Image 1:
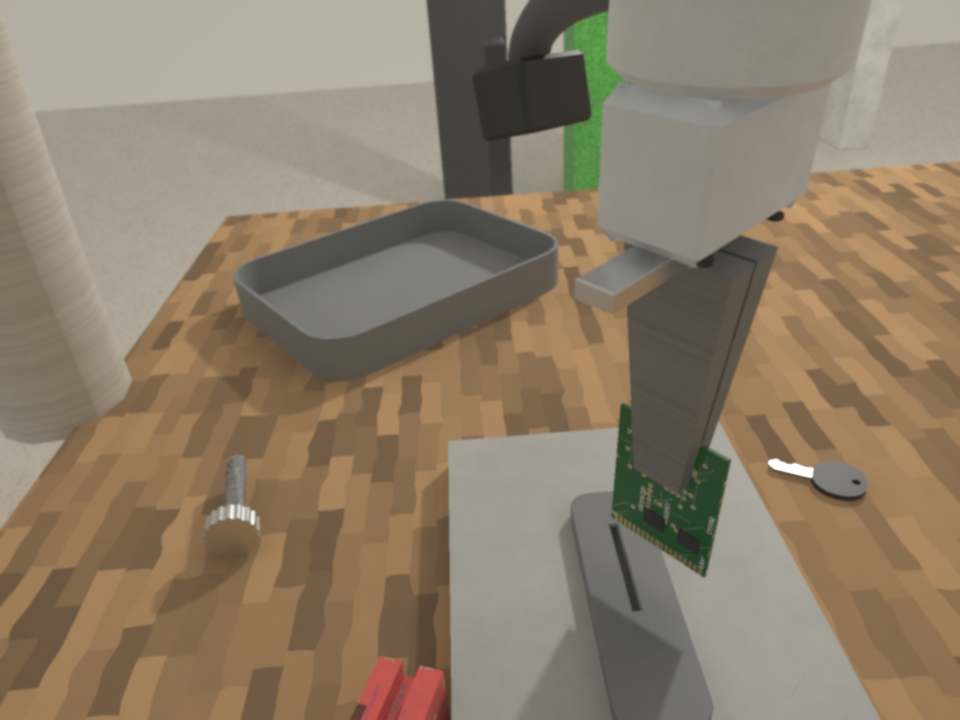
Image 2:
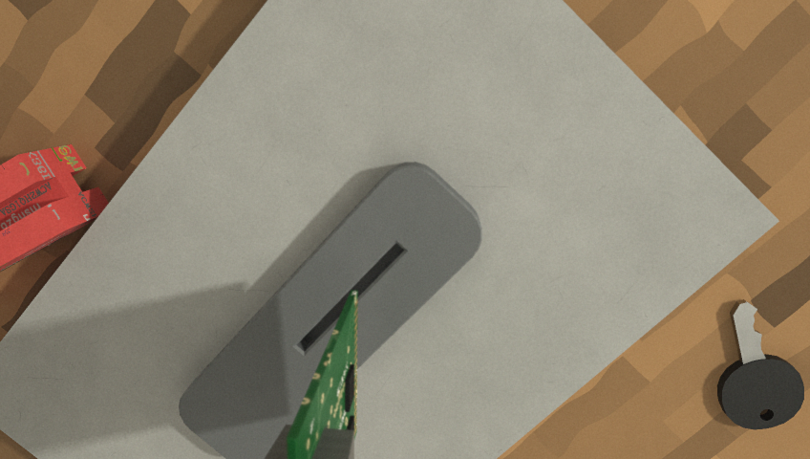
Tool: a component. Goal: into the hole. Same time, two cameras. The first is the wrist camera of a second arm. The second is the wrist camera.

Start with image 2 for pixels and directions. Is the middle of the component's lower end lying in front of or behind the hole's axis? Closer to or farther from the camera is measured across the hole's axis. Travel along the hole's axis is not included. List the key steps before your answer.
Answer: Image 2: leading end at [354, 363], hole at [348, 300]
Image 1: leading end at [656, 545], hole at [624, 564]
Let g be the gap along the axis, d the offset away from image 2's camera, and s the offset to the right in image 2
s ≈ 7.1 mm
In image 2 it looks 14.1 mm out along the axis: 0.41 g + 0.91 d - 0.05 s = 14.1
In image 1 it looks 8.3 mm out along the axis: 0.66 g - 0.58 d + 0.47 s = 8.3
Solving: g = 15.4 mm, d = 9.0 mm
So: Behind
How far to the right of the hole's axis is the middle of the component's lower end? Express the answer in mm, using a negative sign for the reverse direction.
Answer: 7.1
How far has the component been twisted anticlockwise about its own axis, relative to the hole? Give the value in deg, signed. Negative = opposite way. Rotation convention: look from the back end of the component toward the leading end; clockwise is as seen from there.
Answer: 41
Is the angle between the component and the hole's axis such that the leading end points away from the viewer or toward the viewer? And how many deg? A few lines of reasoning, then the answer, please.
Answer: If it were straight, the component would be seen about 29° from end-on
It's seen about 32° from end-on
Its back end leans 32 - 29 = 3° away from the viewer, so its leading end points toward the viewer
So: Toward, 3°
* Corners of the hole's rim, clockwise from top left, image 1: [609, 525], [616, 524], [640, 609], [632, 610]
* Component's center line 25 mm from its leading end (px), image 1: [663, 497]
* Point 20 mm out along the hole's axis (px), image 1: [626, 527]
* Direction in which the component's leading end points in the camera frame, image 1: [0.05, 0.81, 0.58]
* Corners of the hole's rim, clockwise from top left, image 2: [395, 243], [404, 251], [303, 353], [295, 346]
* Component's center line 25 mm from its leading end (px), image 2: [333, 425]
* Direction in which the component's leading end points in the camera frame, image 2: [0.11, -0.30, 0.95]
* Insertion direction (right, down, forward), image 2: [0.08, -0.26, 0.96]
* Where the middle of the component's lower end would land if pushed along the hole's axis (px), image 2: [362, 336]
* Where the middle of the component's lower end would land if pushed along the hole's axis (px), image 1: [653, 573]
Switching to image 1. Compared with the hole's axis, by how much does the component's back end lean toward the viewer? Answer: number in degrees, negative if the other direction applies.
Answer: 3
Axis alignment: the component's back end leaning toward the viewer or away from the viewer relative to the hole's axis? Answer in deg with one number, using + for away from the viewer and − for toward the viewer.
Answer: -3
